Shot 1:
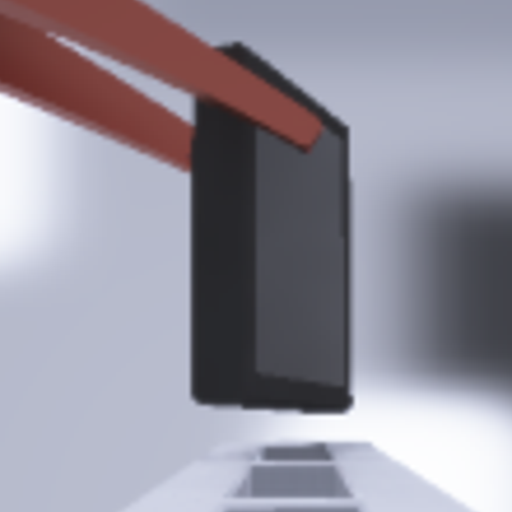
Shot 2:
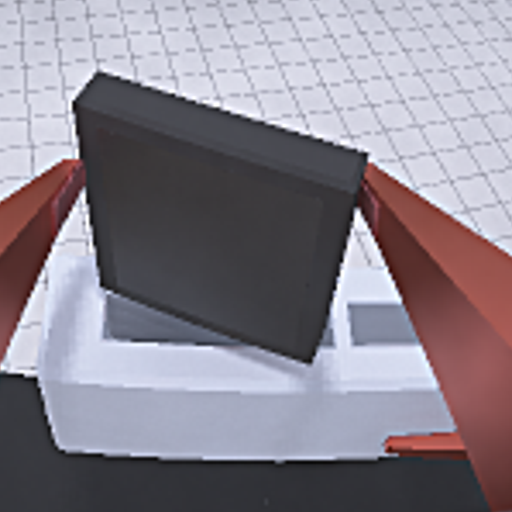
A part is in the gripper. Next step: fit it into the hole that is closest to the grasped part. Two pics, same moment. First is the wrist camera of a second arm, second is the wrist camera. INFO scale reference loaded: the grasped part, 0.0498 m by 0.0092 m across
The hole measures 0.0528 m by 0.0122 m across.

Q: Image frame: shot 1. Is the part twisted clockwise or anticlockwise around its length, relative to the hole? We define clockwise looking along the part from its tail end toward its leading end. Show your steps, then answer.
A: Across its leading end, its midline runs from (263, 410) to (299, 409)
Matched to the hole, that would run from (261, 409) to (301, 409)
So it's rolled about 23° clockwise
Answer: clockwise
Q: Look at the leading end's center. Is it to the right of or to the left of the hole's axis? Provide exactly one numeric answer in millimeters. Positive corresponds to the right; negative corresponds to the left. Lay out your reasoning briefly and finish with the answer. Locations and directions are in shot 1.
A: Leading end at (281, 409), hole at (293, 450)
Gap along the axis ≈ 7.2 mm
Pushed straight in, it lands at (281, 450)
Its miss has a component of 12.2 px to the left
Scale that way ≈ 5.67 px/mm
Offset = 12.2 / 5.67 = 2.2 mm
Answer: -2.2
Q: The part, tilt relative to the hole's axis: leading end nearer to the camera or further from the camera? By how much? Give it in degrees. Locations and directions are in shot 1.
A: 3° nearer
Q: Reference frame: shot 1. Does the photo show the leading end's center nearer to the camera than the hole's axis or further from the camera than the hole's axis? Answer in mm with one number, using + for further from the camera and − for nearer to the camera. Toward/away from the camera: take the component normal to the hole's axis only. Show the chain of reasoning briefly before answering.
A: Shot 1: leading end at (281, 409), hole at (293, 450)
Shot 2: leading end at (210, 313), hole at (219, 321)
Let g be the gap along the axis, d the offset away from shot 1's camera, and s the offset to the right in shot 1
s ≈ -2.2 mm
In shot 1 it looks 7.3 mm out along the axis: 1.0 g + 0.05 d = 7.3
In shot 2 it looks -2.2 mm across the axis (right is positive): -0.99 d - 0.15 s = -2.2
Solving: g = 7.2 mm, d = 2.6 mm
Answer: 2.6
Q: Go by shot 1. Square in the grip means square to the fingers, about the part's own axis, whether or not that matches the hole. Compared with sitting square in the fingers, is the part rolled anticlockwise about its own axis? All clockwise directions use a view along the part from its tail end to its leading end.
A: no
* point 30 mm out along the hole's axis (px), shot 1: (292, 279)
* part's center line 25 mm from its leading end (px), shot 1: (280, 270)
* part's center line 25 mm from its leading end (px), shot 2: (212, 248)
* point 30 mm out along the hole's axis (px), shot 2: (231, 247)
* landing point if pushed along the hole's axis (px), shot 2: (208, 329)
